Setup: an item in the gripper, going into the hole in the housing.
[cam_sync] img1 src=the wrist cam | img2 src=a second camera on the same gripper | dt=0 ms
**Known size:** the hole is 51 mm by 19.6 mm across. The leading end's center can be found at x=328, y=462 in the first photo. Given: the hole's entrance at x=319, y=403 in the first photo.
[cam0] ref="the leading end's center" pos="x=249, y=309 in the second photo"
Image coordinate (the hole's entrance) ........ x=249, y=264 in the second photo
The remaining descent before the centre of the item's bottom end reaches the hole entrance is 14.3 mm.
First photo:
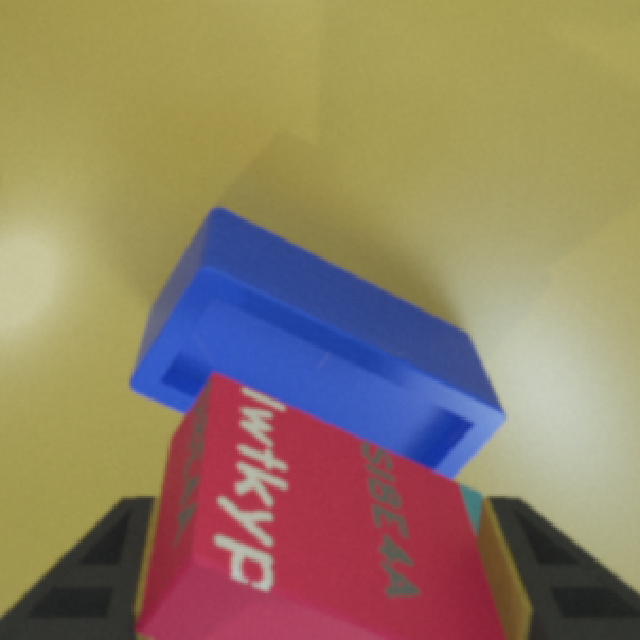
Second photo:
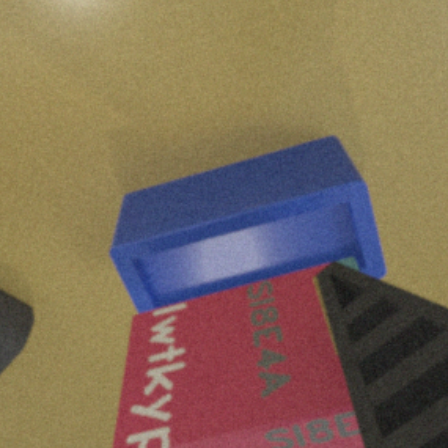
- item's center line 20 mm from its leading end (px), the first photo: x=342, y=604
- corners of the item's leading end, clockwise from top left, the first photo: x=215, y=373, x=475, y=490, x=428, y=542, x=175, y=433
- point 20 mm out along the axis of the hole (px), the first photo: x=329, y=509
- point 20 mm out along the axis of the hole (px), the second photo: x=261, y=341
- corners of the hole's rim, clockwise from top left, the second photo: x=131, y=260, x=349, y=201, x=366, y=268, x=160, y=321
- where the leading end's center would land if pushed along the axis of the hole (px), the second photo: x=243, y=258
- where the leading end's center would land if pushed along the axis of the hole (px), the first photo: x=320, y=391
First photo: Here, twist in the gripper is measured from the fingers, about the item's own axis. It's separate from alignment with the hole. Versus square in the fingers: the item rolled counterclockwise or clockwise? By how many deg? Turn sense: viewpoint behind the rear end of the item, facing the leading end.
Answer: clockwise, 29°
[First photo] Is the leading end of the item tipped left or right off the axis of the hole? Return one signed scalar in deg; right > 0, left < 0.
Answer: 0
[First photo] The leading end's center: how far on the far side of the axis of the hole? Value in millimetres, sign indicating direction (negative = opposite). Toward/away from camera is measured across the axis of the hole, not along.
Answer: -2
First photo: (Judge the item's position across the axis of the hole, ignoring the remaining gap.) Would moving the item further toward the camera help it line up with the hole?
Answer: No
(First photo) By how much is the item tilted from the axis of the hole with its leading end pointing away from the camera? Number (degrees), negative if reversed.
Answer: 0
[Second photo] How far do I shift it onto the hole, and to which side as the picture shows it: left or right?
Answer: 1 mm to the right
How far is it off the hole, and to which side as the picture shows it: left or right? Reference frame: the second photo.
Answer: 1 mm to the left
